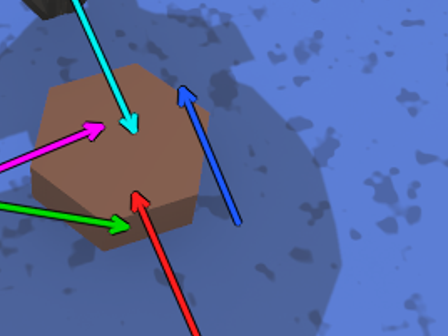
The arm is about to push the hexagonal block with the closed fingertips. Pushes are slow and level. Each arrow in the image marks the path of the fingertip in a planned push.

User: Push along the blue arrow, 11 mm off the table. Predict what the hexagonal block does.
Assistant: It slides, and turns counterclockwise by about 25° (seen from above).
